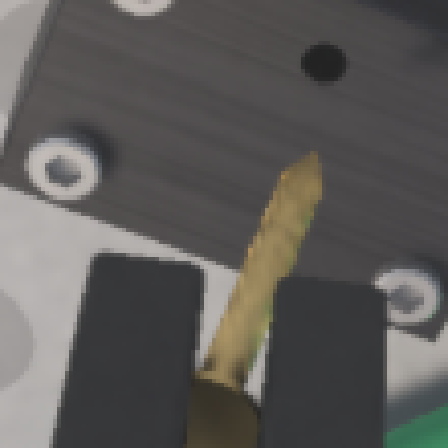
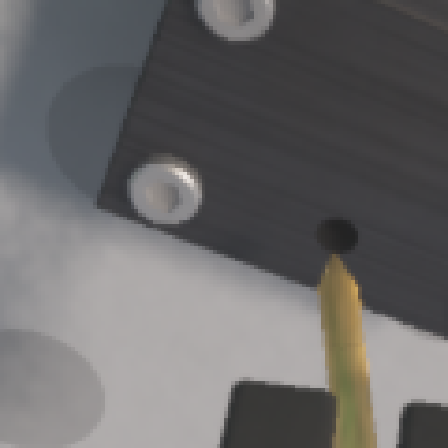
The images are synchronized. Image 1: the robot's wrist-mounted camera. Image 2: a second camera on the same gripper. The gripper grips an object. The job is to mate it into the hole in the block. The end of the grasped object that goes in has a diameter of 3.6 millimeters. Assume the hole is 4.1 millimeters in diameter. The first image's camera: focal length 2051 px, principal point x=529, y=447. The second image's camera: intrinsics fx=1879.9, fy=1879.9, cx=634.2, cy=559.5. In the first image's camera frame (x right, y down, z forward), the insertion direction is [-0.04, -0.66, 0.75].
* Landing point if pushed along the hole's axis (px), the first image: x=318, y=99
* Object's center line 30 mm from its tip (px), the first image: x=234, y=347

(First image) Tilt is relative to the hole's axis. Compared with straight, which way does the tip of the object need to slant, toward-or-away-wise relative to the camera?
Toward the camera
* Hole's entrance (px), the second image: x=337, y=236
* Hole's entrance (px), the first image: x=324, y=63
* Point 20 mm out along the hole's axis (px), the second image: x=318, y=357
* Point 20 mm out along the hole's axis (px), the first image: x=314, y=190
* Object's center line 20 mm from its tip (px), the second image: x=350, y=397
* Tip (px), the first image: x=313, y=154
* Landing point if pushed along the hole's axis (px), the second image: x=342, y=203
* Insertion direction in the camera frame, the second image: [-0.03, -0.67, 0.74]

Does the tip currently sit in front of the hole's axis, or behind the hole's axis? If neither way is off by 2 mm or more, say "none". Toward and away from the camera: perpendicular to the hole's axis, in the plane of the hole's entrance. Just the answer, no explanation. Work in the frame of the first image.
Behind

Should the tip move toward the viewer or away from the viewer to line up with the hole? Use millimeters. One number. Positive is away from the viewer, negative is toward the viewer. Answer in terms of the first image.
-3.7
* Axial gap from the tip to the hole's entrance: 9.0 mm

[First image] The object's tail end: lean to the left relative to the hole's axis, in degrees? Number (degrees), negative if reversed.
+9
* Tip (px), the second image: x=333, y=255

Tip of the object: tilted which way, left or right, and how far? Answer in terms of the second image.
9° to the left
